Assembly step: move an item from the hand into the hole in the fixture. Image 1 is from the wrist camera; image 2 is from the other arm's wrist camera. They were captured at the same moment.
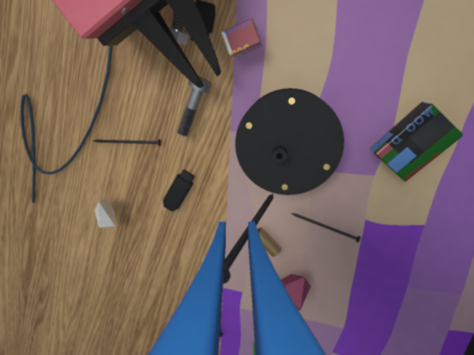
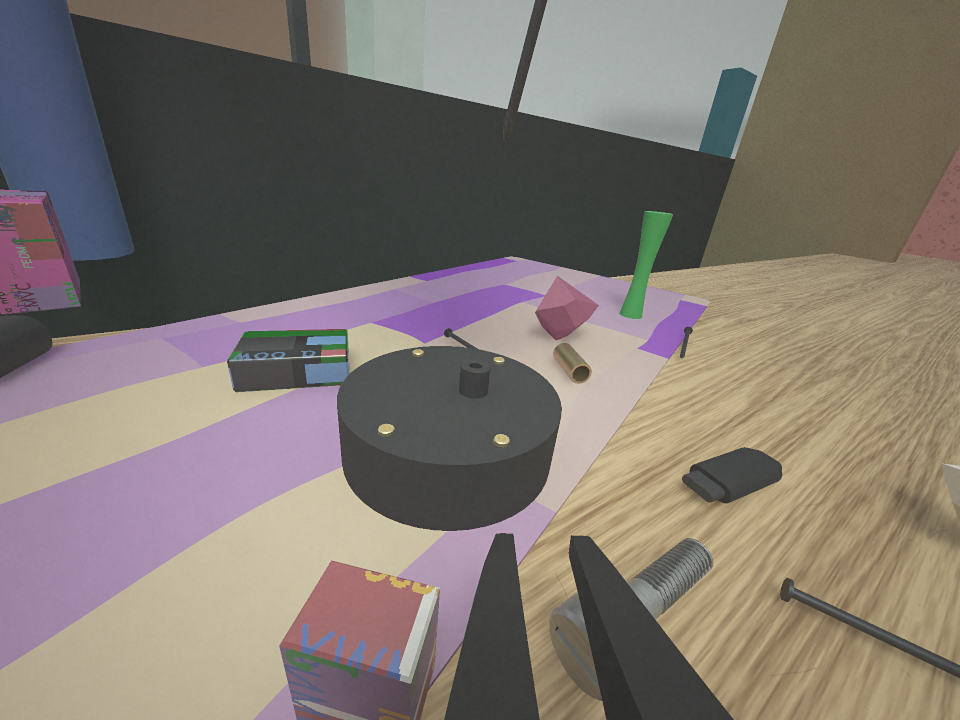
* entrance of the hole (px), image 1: (279, 156)
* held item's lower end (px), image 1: (272, 194)
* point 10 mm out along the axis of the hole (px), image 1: (279, 160)
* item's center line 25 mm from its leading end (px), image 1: (259, 214)
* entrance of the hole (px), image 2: (475, 365)
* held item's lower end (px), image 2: (503, 145)
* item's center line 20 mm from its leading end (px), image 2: (525, 62)
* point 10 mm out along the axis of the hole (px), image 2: (478, 340)
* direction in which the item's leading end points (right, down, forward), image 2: [-0.26, 0.81, 0.53]
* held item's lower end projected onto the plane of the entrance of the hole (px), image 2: (480, 367)
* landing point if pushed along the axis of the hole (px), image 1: (276, 155)

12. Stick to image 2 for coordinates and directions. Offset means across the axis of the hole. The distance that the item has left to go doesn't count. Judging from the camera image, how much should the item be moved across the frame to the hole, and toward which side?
2 mm toward the left

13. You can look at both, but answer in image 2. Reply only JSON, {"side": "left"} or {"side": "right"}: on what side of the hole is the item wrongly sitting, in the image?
{"side": "right"}

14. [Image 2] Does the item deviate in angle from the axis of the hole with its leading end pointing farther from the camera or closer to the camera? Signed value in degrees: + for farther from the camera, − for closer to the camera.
6.8

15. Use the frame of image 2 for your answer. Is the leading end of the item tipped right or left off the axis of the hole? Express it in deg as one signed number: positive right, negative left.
-10.1

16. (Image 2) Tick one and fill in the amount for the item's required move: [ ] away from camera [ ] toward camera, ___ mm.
Away from camera, 2 mm

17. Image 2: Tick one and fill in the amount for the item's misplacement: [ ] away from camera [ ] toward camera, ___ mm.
Toward camera, 2 mm

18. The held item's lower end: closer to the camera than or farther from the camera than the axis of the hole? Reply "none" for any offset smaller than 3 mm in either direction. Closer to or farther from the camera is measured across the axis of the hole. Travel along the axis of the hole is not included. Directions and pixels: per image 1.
none

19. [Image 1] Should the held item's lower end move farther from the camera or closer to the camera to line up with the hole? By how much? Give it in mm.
1 mm farther
